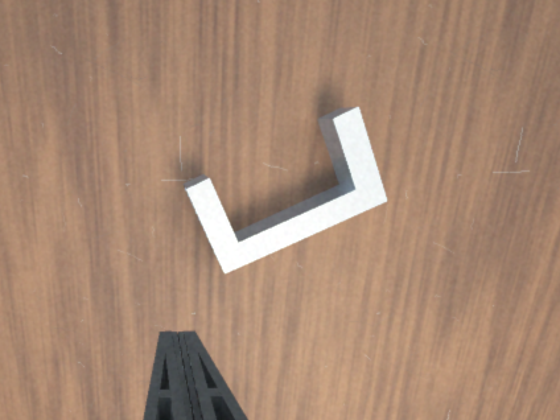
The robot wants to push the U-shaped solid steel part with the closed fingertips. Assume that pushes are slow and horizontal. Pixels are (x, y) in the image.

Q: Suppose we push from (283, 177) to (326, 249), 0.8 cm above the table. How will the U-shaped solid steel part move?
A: It slides, and turns clockwise by about 20° (seen from above).
